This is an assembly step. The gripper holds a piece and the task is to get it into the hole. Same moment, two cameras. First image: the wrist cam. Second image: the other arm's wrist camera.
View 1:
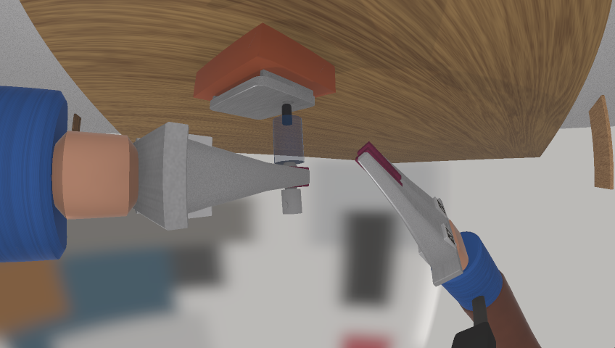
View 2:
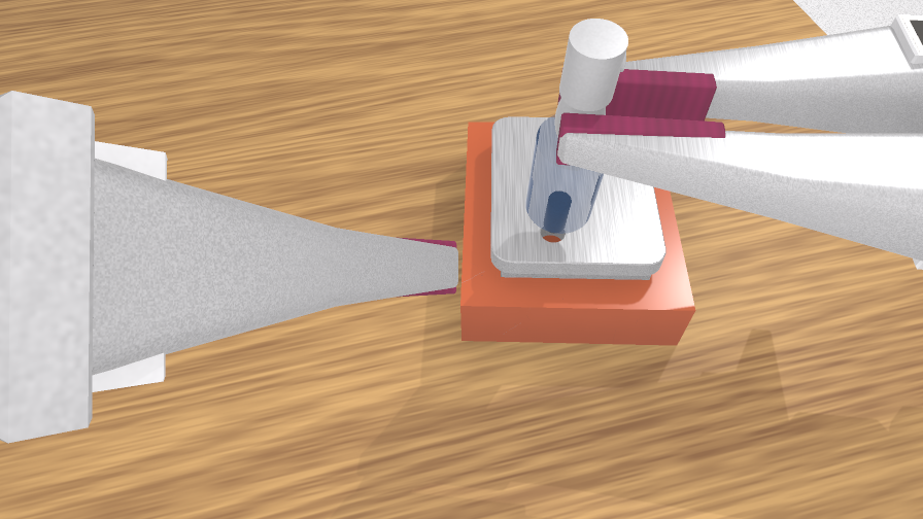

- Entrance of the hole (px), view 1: (287, 102)
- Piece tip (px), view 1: (286, 105)
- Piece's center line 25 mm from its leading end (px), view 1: (288, 138)
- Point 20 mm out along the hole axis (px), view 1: (287, 129)
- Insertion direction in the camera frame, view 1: [0.00, -1.00, 0.01]
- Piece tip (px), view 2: (553, 225)
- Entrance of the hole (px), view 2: (552, 232)
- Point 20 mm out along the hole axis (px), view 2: (559, 191)
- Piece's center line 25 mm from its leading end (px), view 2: (565, 178)
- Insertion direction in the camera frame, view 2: [0.02, 0.59, 0.81]
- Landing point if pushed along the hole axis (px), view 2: (553, 229)
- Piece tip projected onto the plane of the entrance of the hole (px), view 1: (286, 102)

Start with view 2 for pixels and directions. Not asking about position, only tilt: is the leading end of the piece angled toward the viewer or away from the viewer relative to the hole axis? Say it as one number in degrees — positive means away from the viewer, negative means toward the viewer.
6

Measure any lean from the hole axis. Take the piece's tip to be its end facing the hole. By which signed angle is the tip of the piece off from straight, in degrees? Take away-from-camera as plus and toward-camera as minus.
+6°

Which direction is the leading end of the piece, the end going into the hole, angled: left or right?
left

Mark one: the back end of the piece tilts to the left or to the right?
right
